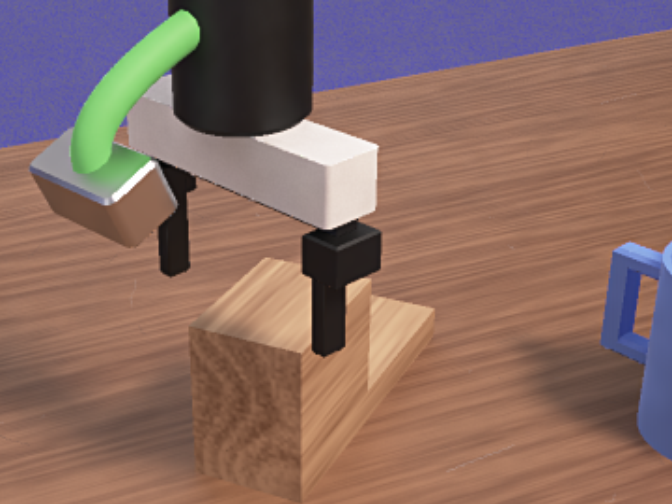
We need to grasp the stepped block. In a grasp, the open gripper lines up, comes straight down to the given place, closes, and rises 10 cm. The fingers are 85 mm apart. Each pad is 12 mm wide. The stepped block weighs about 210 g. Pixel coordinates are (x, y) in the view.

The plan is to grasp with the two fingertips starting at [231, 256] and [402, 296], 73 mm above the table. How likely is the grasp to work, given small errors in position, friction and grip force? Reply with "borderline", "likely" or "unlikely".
borderline
